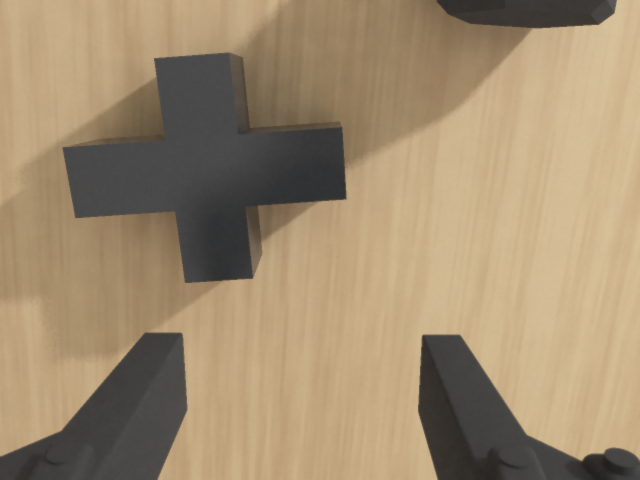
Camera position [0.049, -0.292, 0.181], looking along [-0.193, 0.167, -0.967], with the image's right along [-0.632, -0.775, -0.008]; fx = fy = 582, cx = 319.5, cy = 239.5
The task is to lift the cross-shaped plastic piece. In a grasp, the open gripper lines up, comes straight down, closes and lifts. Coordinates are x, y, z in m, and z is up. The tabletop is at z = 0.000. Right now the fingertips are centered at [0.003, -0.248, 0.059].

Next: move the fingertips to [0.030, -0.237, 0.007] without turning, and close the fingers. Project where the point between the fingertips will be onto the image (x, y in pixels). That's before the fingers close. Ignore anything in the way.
[225, 251]

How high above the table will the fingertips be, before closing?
0.007 m

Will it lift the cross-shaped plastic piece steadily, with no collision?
Yes.

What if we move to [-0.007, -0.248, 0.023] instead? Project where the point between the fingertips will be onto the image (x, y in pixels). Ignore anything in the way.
[327, 338]

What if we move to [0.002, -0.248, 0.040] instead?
[306, 341]
